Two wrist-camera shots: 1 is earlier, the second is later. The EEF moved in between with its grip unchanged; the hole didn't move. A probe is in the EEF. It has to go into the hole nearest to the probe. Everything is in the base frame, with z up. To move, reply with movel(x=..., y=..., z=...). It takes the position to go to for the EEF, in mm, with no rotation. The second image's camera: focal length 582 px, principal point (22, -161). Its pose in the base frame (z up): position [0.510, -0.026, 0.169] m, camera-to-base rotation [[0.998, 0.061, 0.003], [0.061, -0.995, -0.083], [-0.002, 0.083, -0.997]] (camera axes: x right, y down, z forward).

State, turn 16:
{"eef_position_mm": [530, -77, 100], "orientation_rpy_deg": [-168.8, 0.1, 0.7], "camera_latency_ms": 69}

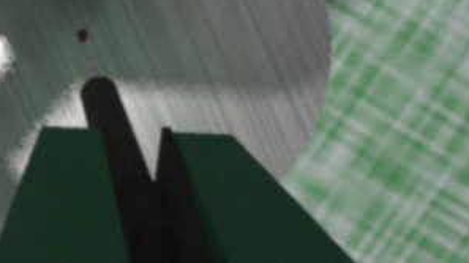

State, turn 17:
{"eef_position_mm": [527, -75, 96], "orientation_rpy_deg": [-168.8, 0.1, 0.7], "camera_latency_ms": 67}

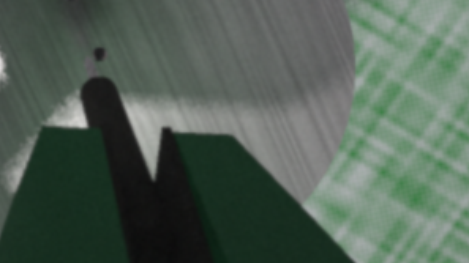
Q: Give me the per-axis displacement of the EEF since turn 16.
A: [-3, 2, -4]

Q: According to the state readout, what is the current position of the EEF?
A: [527, -75, 96]
